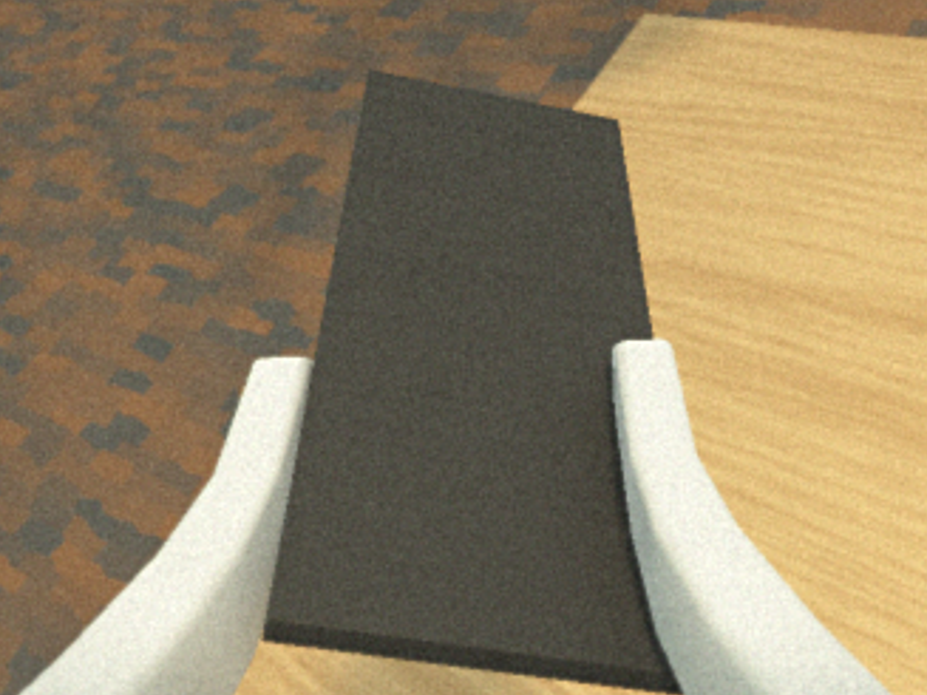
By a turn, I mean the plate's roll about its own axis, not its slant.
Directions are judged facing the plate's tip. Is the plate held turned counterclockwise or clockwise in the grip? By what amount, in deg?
Counterclockwise, 17°

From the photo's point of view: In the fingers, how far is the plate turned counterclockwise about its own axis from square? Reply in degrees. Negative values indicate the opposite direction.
-17

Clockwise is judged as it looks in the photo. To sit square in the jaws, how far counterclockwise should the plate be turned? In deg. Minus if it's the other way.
17

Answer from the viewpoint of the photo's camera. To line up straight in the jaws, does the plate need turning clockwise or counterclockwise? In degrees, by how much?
Counterclockwise, 17°

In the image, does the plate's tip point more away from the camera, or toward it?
Away
